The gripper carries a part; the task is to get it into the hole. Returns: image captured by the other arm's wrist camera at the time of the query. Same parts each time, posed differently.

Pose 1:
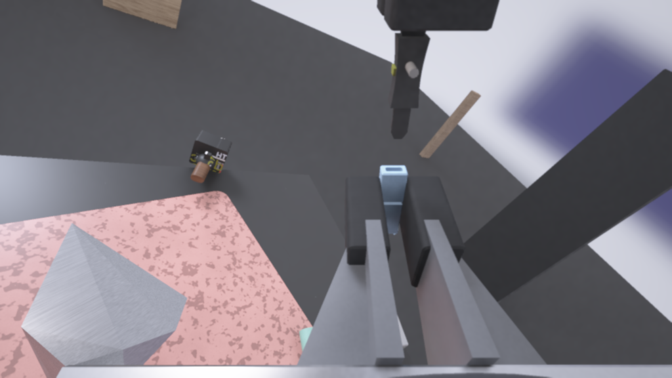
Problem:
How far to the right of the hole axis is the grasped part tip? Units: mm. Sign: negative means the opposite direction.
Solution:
-0.1
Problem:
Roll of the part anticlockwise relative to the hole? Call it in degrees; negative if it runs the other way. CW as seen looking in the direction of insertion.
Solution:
0

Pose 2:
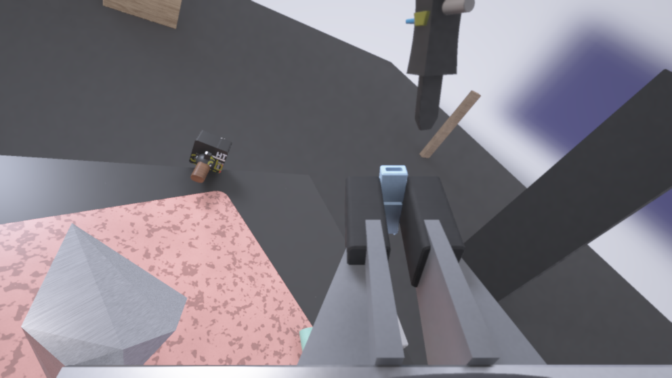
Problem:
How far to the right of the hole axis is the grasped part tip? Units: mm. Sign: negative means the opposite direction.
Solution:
+5.4
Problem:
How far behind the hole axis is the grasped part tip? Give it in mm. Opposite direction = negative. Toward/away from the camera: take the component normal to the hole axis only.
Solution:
-21.2
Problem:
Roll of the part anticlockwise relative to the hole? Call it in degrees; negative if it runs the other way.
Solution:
+23

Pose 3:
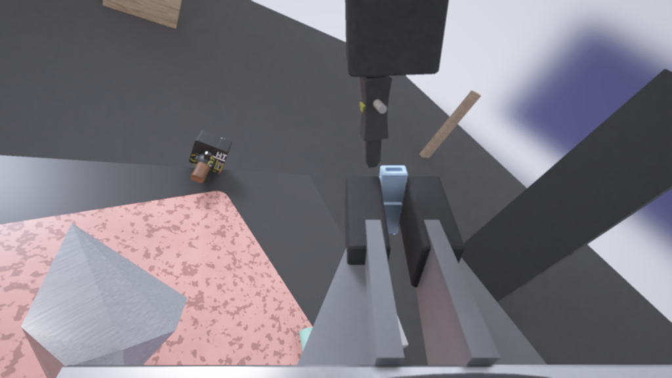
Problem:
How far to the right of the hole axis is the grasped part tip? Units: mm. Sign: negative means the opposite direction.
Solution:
-6.3
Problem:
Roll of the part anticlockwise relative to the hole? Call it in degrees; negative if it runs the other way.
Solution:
+11
